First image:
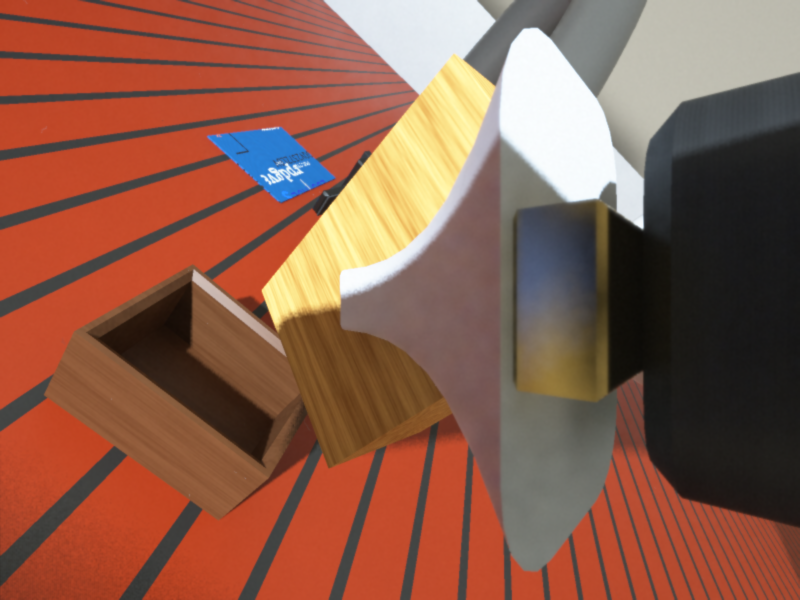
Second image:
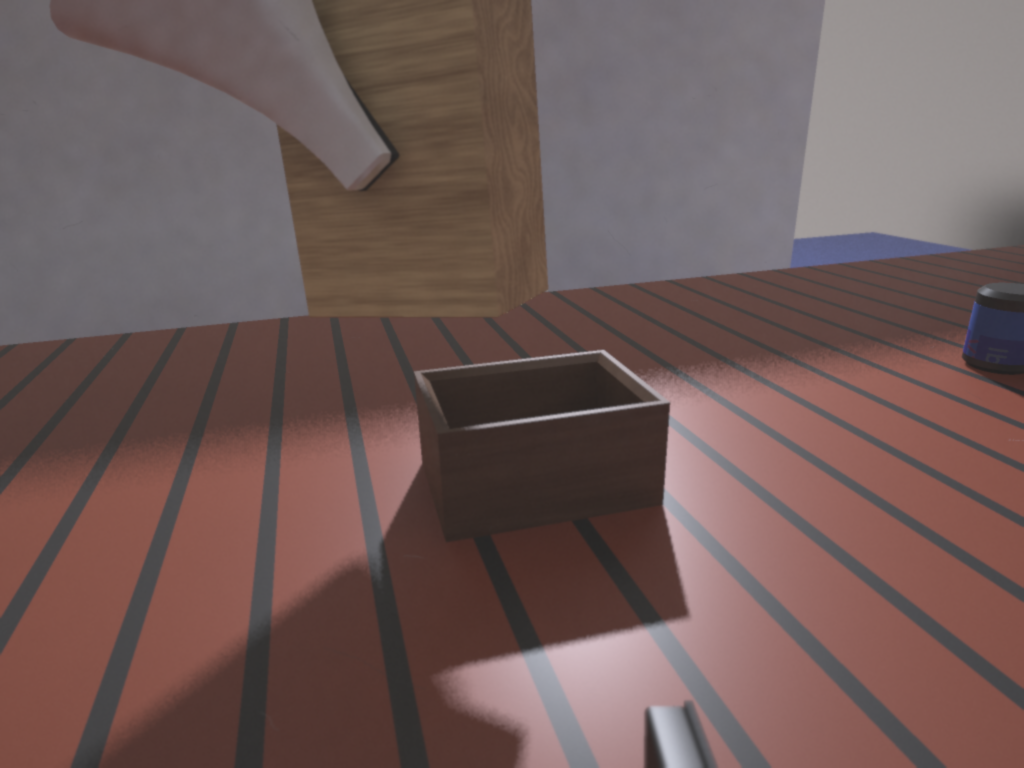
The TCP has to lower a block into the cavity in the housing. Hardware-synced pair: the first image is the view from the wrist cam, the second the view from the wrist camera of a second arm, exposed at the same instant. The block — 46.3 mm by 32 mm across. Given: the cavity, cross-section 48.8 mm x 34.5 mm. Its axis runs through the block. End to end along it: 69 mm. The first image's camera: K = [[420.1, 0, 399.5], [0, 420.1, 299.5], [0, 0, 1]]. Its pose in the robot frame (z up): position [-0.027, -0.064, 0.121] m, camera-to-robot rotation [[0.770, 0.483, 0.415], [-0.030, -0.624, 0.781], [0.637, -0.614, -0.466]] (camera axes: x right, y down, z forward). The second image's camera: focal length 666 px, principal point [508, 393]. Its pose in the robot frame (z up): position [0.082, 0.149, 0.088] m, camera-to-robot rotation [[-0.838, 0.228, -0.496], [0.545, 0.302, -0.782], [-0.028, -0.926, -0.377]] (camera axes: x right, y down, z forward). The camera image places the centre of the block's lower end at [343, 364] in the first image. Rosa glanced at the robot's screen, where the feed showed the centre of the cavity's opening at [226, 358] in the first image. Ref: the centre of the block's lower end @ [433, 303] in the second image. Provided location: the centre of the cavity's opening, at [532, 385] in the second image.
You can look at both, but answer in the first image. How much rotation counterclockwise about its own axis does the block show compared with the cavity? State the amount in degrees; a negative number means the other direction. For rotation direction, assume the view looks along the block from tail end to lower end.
-36.0

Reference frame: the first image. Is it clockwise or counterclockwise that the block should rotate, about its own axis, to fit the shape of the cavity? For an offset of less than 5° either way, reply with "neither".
counterclockwise
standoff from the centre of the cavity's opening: 24 mm

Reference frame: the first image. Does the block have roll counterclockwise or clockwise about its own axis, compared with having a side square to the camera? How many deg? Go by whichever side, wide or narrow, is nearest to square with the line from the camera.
clockwise, 22.9°
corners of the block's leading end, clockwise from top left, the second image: [309, 317], [384, 292], [548, 290], [498, 317]

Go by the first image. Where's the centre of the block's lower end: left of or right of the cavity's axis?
right

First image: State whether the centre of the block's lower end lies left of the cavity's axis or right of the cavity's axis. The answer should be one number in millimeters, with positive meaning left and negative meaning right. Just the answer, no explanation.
-24
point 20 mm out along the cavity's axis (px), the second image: [531, 310]

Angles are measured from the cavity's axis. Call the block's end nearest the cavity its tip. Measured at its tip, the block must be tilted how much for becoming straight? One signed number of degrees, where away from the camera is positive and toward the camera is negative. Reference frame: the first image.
-5.0°

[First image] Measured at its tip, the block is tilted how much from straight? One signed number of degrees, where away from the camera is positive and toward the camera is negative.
+5.0°
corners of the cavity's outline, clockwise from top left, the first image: [100, 333], [194, 276], [317, 376], [264, 458]
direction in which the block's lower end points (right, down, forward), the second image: [0.08, 0.95, 0.30]
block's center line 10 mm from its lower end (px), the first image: [365, 345]
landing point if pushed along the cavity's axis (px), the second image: [440, 398]
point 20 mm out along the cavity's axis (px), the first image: [260, 315]
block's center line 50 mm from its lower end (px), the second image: [406, 68]
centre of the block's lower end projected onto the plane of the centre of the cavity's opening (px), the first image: [295, 409]
